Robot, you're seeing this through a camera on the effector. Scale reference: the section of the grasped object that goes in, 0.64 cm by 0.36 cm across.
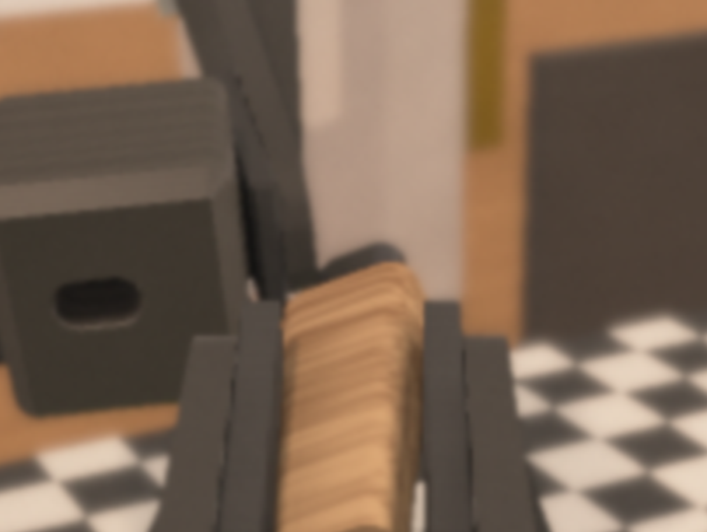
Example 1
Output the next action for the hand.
Tilt the grasped object's tail end 7° right and 2° away from the camera, pivoting on its tip. Turn it 19° clockwise, as seen from its tail end. Shift the grasped object 19 mm left and 8 mm away from the camera. Then guide it straight in.

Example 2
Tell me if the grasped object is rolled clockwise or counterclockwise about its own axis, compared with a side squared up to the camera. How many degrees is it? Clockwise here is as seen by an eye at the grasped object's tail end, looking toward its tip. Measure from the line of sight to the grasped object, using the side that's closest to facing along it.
27° counterclockwise

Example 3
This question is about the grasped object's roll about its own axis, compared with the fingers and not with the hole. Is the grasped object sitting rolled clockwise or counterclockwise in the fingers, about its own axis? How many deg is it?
22° counterclockwise

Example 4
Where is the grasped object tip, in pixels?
[363, 270]

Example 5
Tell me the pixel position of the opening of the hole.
[97, 303]

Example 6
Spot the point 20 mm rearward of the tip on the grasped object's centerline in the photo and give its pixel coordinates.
[351, 424]

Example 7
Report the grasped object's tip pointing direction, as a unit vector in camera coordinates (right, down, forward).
[0.01, -0.57, 0.82]

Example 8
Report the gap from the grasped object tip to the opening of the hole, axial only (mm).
11

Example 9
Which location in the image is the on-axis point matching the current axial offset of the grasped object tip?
[93, 382]

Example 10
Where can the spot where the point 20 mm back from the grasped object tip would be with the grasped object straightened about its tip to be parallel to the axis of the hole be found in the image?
[394, 433]

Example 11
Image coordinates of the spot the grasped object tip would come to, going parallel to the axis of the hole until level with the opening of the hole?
[349, 196]

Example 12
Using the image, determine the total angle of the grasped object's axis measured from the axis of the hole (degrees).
8
